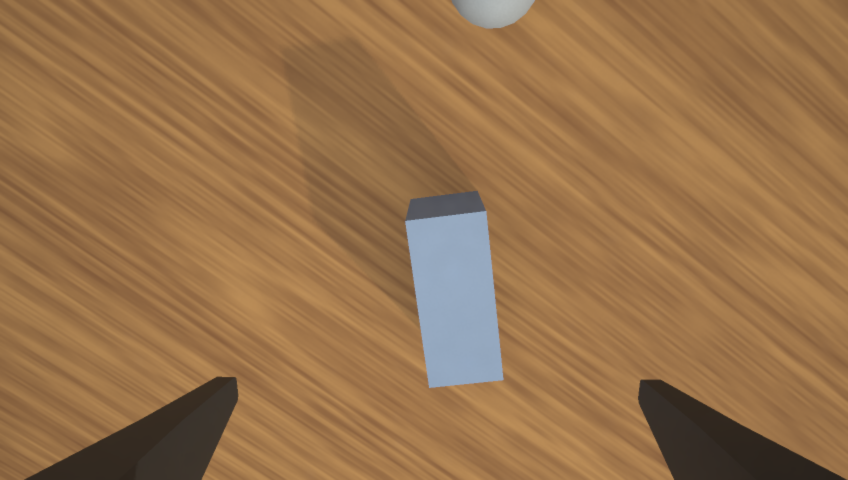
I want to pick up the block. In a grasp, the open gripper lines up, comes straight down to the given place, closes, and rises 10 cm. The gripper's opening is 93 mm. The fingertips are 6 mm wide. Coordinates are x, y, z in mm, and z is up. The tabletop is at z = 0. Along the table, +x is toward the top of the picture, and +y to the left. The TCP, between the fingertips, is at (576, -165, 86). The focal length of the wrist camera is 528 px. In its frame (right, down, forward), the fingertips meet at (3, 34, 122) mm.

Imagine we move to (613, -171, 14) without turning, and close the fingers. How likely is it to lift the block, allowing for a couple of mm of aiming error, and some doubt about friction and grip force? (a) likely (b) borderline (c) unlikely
b
